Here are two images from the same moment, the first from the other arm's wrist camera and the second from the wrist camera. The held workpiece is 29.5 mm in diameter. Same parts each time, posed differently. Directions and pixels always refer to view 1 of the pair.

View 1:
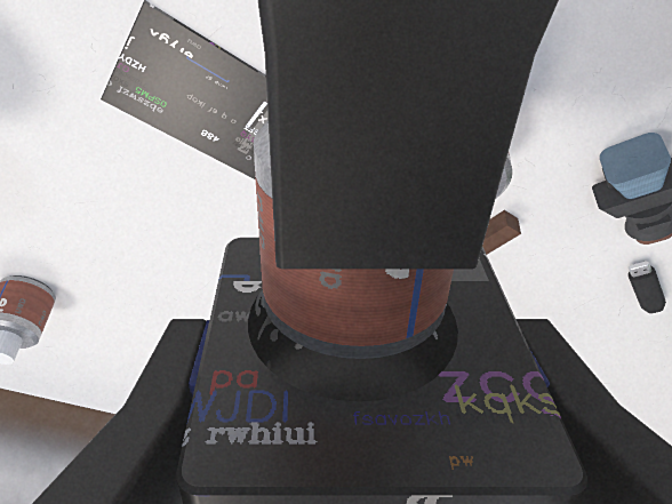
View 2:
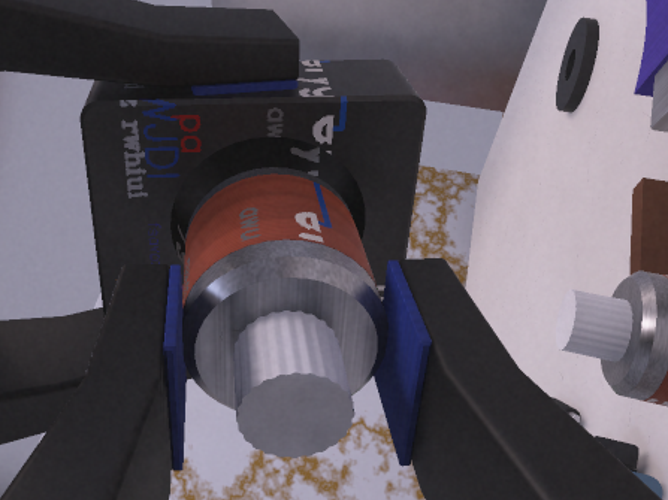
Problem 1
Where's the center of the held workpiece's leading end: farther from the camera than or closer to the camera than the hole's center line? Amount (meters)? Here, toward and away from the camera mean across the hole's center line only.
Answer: 0.0000 m
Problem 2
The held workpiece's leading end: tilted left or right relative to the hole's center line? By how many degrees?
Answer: 0 degrees

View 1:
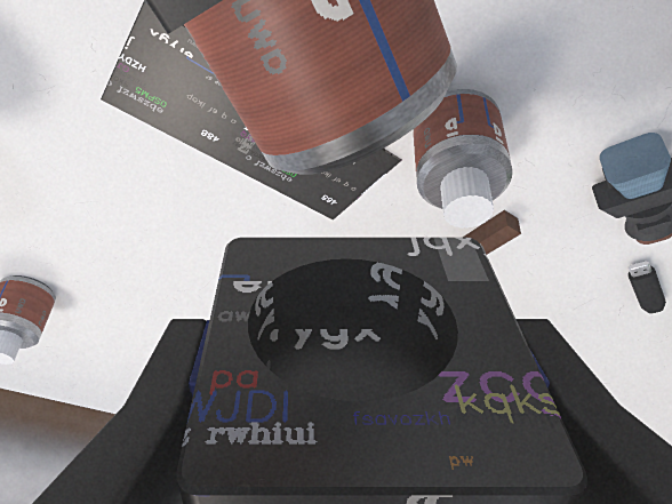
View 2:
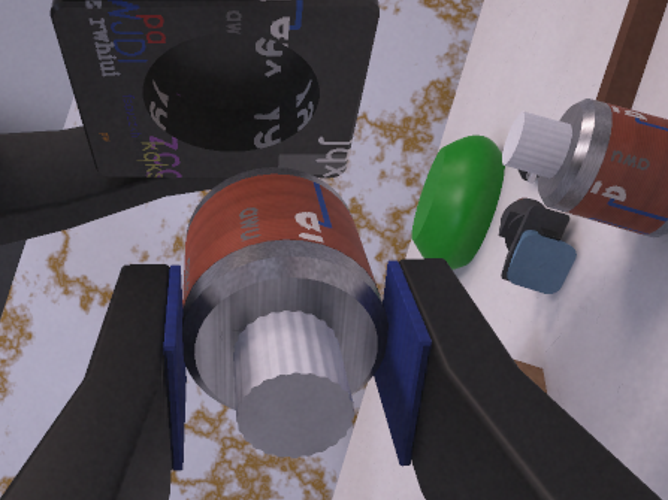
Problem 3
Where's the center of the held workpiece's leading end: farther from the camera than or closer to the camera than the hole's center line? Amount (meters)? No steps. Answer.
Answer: Farther, 0.0073 m
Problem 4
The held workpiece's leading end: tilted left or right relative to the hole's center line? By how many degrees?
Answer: Right, 28 degrees

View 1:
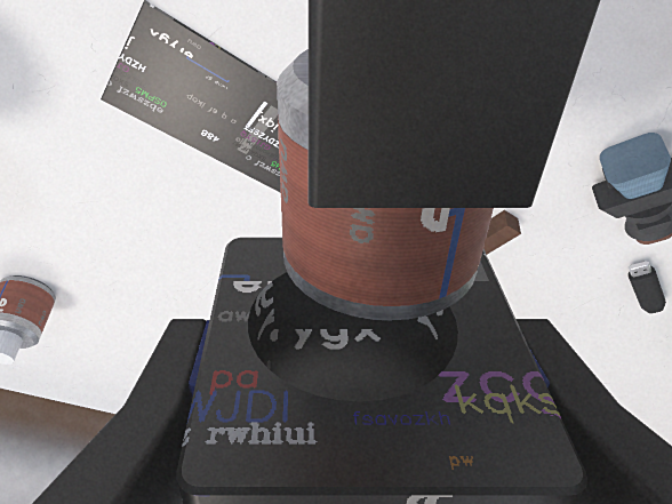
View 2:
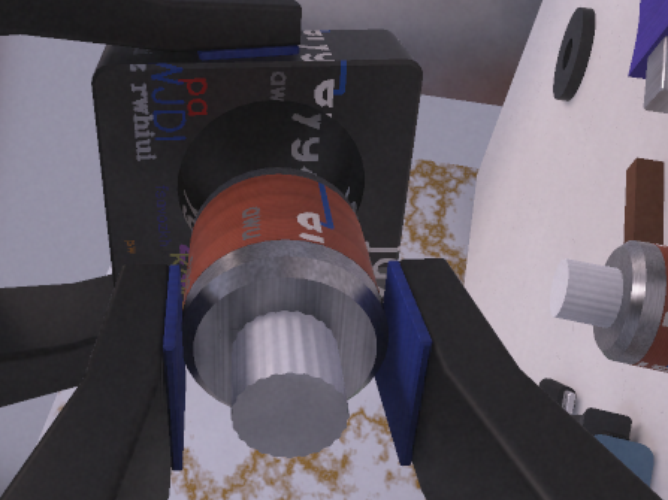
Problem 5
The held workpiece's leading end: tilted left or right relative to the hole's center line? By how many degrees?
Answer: 0 degrees

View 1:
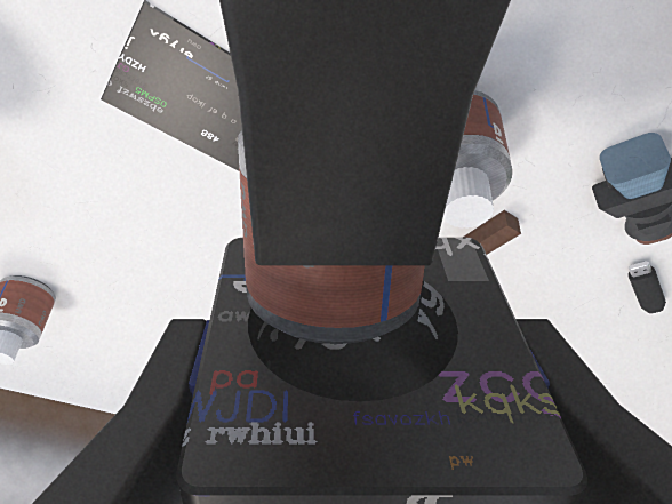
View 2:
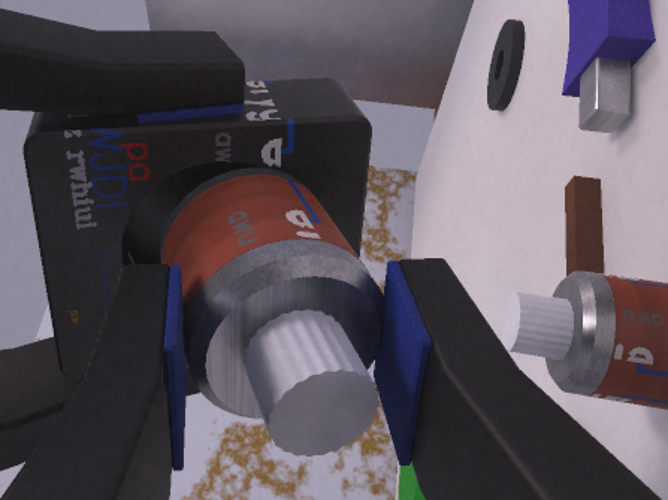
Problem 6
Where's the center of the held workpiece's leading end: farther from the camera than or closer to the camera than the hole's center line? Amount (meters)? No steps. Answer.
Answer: Farther, 0.0033 m
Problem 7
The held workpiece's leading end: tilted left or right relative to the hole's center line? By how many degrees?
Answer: 0 degrees

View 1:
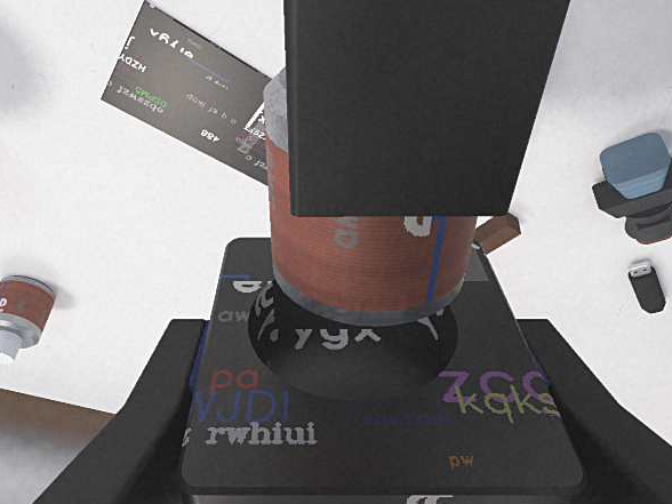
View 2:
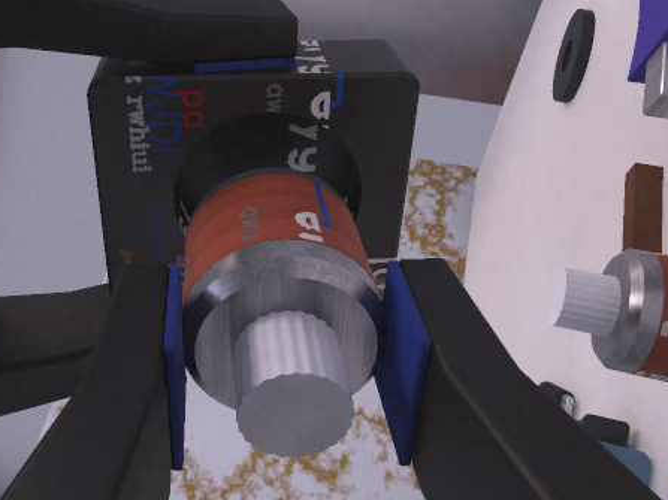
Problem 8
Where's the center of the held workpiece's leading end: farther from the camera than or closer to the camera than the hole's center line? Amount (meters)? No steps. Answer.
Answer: Closer, 0.0001 m
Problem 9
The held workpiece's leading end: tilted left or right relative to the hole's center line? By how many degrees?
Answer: 0 degrees

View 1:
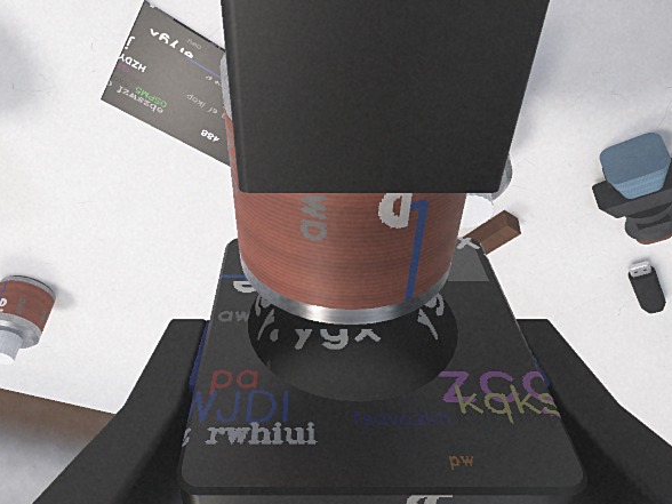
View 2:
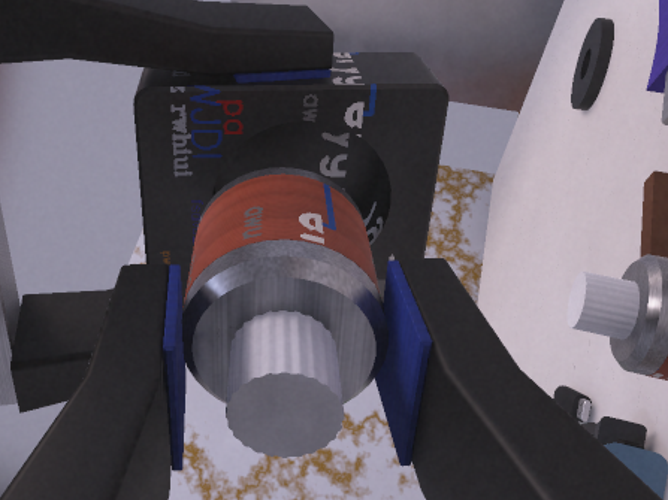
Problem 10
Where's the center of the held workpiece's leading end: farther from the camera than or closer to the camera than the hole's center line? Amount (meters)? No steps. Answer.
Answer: Closer, 0.0054 m
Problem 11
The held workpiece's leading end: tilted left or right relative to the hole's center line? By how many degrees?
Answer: 0 degrees
